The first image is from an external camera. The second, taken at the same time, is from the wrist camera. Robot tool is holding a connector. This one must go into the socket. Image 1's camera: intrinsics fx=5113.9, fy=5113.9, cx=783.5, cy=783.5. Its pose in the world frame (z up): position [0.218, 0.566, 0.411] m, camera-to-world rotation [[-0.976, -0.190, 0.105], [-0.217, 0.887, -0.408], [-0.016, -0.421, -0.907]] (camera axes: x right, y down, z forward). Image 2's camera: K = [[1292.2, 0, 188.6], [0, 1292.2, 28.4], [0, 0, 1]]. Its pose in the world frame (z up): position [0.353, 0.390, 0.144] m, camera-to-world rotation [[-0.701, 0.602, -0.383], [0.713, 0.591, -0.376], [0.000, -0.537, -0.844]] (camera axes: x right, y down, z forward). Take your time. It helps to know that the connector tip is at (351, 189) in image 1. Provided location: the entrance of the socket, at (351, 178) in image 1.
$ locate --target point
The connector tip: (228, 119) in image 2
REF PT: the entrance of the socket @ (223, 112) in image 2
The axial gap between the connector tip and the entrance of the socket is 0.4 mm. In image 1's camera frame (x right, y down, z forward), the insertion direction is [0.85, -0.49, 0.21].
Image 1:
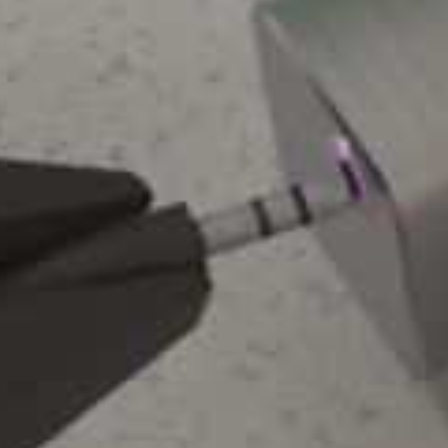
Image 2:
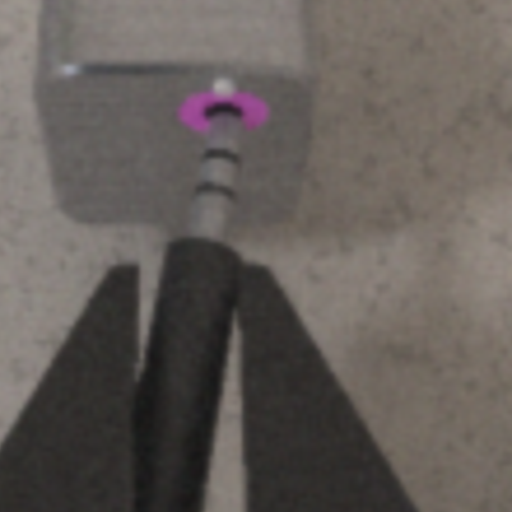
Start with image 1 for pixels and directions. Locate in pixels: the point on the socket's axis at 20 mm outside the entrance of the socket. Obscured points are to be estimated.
(145, 288)
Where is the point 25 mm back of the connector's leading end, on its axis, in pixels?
(71, 280)
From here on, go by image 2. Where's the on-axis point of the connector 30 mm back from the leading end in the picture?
(171, 437)
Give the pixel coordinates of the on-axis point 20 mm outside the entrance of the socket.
(226, 320)
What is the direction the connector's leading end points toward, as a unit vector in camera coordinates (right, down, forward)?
[0.17, -0.81, 0.57]
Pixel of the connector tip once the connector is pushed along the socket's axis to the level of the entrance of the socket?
(228, 116)
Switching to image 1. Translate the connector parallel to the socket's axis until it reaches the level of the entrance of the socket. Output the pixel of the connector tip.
(354, 187)
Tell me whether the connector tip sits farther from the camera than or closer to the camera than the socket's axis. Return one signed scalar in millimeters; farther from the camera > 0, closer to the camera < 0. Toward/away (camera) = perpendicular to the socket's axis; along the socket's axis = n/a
0.4
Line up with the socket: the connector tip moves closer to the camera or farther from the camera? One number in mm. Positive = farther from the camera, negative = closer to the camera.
-0.4
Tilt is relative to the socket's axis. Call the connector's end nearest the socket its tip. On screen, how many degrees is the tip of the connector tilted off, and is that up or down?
10°, down
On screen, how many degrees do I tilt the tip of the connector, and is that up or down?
10°, up
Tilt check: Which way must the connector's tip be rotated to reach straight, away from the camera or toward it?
The tip must be rotated 3° away from the camera.
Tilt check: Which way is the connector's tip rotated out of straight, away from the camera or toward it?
The tip is rotated 3° toward the camera.
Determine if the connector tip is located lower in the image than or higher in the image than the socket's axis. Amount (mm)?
lower, 0.8 mm
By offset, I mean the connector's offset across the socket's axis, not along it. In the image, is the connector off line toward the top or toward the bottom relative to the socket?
Toward the bottom
